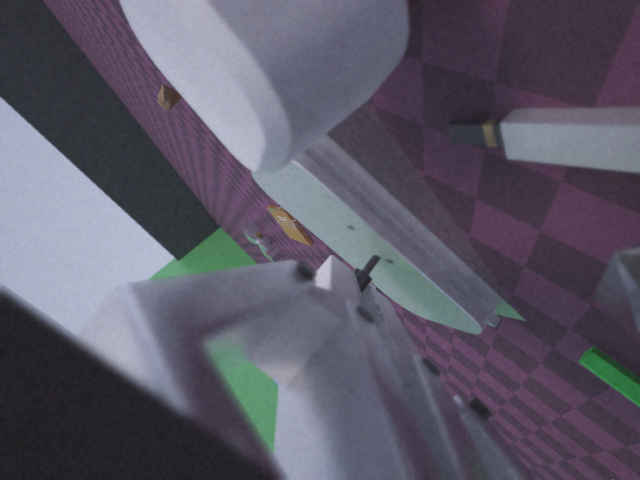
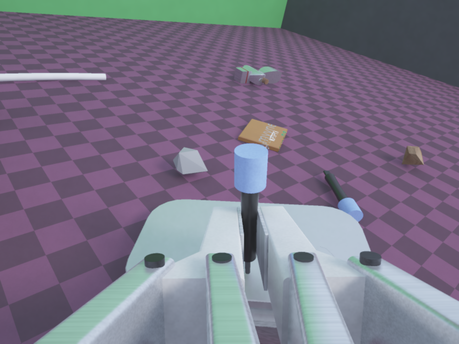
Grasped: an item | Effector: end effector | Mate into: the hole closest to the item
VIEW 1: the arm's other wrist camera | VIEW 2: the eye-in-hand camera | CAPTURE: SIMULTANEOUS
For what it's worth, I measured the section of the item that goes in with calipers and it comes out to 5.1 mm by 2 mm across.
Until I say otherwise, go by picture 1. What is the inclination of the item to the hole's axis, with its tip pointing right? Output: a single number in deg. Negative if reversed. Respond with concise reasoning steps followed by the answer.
Tip at [377, 256]
10 mm back along its center line: [360, 279]
If it were straight, that would be at [360, 279]
The difference has a component of 0.5 px left
At about 2.92 px/mm, that's 0.5 / 2.92 = 0.2 mm
Its rear end leans asin(0.2 / 10) = 1° that way, so its tip points right
So: 1

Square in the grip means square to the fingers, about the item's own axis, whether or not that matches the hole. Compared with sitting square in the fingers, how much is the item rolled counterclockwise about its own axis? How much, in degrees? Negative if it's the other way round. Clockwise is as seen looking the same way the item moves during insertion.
0

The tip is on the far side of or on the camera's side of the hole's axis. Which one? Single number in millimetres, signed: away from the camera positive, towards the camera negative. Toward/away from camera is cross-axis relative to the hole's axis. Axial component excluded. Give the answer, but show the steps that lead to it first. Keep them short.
Picture 1: tip at [377, 256], hole at [389, 261]
Picture 2: tip at [247, 269], hole at [234, 271]
Let g be the gap along the axis, d the offset away from picture 1's camera, and s the offset to the right in picture 1
s ≈ -4.5 mm
In picture 1 it looks 1.1 mm out along the axis: 0.96 g + 0.27 d = 1.1
In picture 2 it looks 0.7 mm out along the axis: 0.66 g + 0.71 d - 0.25 s = 0.7
Solving: g = 1.8 mm, d = -2.3 mm
So: -2.3
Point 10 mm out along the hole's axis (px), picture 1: [373, 283]
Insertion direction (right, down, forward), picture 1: [0.59, -0.77, 0.22]
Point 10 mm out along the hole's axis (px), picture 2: [235, 253]
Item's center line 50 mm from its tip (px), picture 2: [250, 158]
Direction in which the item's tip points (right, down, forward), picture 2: [0.00, 0.88, 0.48]
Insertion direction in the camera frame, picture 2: [0.01, 0.85, 0.52]
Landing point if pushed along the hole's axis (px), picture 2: [247, 272]
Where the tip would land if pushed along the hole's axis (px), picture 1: [379, 252]

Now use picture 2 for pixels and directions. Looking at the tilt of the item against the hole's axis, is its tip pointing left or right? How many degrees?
0°
